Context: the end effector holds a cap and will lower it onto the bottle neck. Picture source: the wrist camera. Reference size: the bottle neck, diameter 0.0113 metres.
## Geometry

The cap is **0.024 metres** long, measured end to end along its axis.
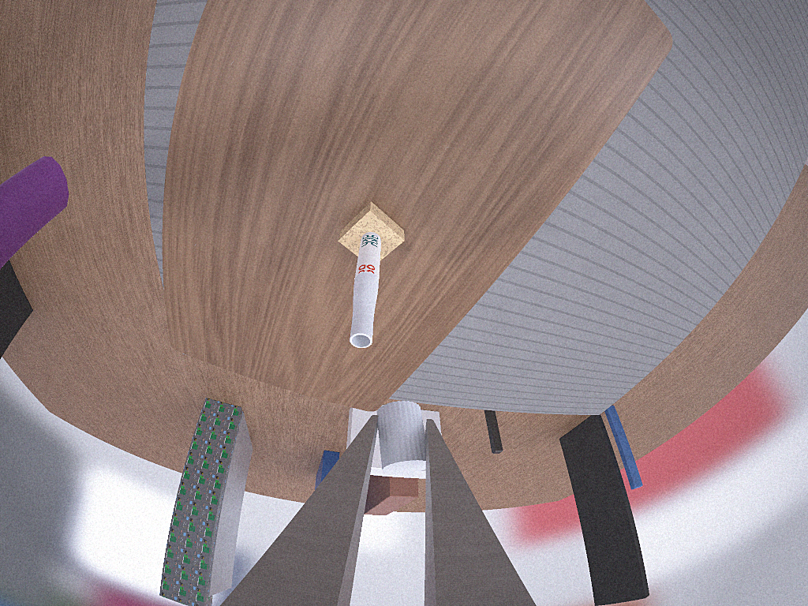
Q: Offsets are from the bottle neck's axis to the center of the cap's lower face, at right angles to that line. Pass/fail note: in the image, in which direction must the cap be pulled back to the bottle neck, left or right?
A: Left
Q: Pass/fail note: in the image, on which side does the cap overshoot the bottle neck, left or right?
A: Right
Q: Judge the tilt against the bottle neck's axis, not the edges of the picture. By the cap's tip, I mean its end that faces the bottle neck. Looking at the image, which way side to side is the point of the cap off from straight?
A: Left
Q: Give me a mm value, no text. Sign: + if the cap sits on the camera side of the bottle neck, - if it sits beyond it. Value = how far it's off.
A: 5.3
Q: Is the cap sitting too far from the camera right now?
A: No
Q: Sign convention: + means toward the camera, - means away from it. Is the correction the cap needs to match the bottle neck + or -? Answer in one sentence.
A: The correction is -.
